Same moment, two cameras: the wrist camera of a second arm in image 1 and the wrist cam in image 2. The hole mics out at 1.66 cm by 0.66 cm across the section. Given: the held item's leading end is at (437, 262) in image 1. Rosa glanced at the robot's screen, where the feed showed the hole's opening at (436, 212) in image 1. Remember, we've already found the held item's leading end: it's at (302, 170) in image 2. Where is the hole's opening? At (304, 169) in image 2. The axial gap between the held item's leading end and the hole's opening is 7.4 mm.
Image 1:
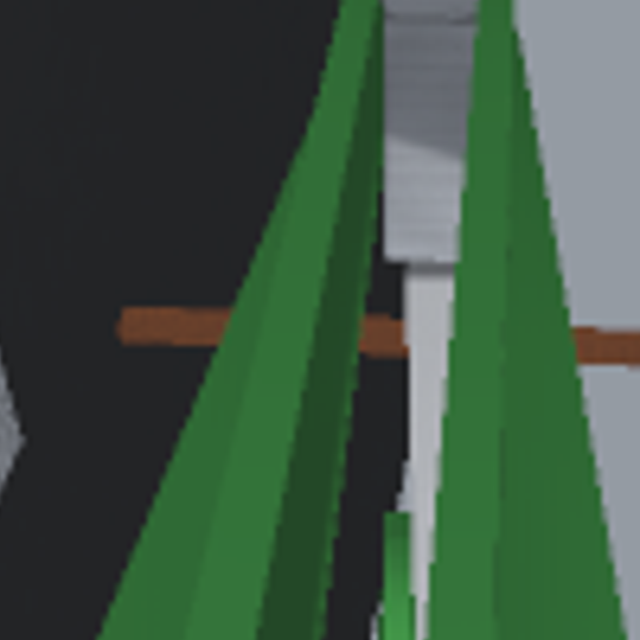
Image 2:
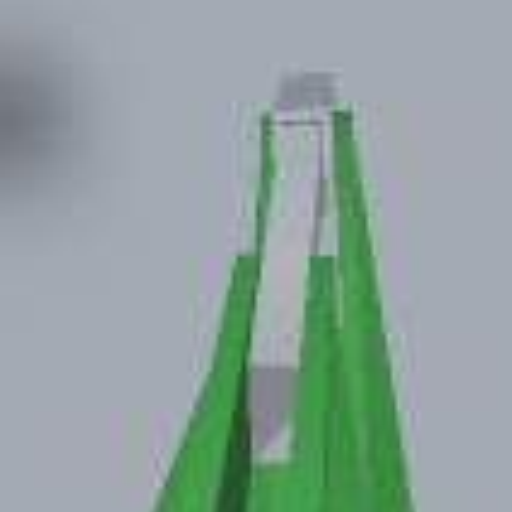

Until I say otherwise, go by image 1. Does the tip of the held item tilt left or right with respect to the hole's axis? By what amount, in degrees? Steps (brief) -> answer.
Tip at (437, 262)
10 mm back along its center line: (439, 353)
If it were straight, that would be at (436, 339)
The difference has a component of 2.6 px right
At about 9.0 px/mm, that's 2.6 / 9.0 = 0.3 mm
Its back end leans asin(0.3 / 10) = 2° that way, so its tip points left
Answer: left, 2 degrees
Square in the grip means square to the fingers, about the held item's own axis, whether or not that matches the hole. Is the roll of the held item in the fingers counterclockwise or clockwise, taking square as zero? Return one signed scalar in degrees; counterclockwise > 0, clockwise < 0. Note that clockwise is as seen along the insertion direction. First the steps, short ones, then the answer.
Across its tip, its midline runs from (408, 263) to (465, 261)
Square in the fingers, that would run from (408, 263) to (465, 261)
So it's rolled about 0°
Answer: 0
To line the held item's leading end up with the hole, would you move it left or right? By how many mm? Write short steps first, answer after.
Tip at (437, 262), hole at (436, 212)
Gap along the axis ≈ 7.4 mm
Pushed straight in, it lands at (437, 203)
Its miss has a component of 1.1 px right
Scale that way ≈ 9.21 px/mm
Offset = 1.1 / 9.21 = 0.1 mm
Answer: left, 0.1 mm
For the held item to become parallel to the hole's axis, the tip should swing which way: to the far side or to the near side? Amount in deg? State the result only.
near side, 21 degrees
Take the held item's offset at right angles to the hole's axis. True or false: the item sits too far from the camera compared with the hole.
True
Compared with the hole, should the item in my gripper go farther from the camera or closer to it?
It should go closer to the camera.
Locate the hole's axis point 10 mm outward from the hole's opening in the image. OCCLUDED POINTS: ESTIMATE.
(435, 291)
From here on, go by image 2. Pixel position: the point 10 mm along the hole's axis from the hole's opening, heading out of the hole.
(302, 185)
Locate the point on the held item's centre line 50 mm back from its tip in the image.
(276, 393)
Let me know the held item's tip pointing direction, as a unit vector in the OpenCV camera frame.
[0.04, -0.52, 0.86]
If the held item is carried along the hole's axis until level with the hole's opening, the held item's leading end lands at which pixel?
(303, 159)
